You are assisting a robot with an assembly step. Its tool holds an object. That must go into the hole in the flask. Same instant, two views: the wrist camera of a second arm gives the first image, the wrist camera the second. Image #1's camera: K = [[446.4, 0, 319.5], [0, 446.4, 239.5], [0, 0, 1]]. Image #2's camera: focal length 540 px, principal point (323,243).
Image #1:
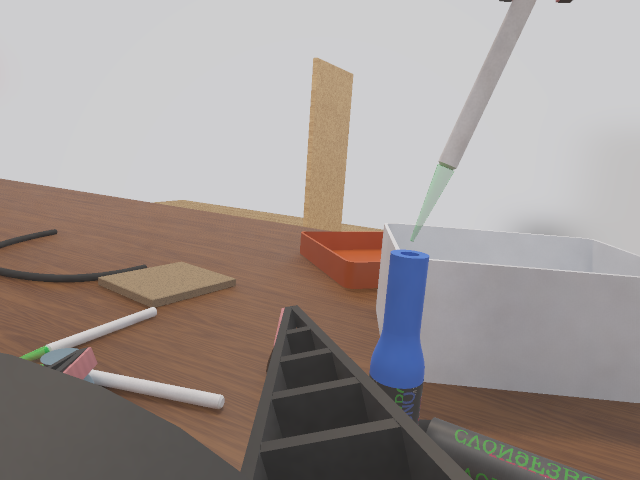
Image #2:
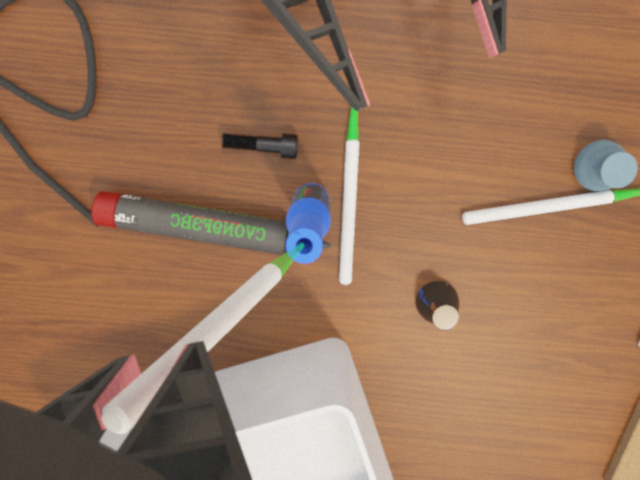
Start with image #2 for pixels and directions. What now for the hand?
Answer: Swing the object's back end 17° right and 8° to the near side, pivoting on its tip. Shift the object 1 mm right and 2 mm to the far side. Then guide it straight in.
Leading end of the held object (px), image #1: (411,241)
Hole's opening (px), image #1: (409,253)
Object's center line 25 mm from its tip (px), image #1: (443,172)
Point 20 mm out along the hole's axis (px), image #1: (416,196)
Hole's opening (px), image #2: (304,246)
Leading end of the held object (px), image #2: (302,244)
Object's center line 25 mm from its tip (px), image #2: (275,270)
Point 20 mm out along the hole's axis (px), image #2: (301,261)
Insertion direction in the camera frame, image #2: [0.01, -0.26, 0.97]
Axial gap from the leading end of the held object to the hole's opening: 5 mm
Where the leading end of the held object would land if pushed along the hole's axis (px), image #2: (303,241)
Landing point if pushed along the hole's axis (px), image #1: (410,255)
